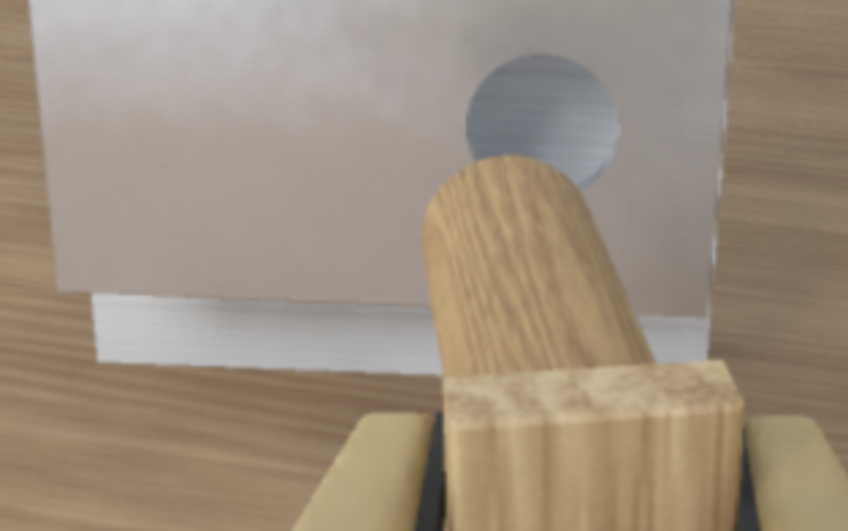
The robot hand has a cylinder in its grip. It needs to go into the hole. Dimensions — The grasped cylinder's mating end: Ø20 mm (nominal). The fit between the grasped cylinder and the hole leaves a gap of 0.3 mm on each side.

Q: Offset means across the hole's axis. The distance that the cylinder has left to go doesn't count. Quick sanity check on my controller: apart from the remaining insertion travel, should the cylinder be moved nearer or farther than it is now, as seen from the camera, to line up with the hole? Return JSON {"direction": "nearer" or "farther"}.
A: {"direction": "nearer"}

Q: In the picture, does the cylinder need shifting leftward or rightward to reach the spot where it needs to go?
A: It needs shifting rightward.

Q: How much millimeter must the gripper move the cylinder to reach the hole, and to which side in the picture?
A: 2.8 mm to the right

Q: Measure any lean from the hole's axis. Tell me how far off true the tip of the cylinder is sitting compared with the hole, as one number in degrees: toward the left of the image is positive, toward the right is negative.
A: 9°
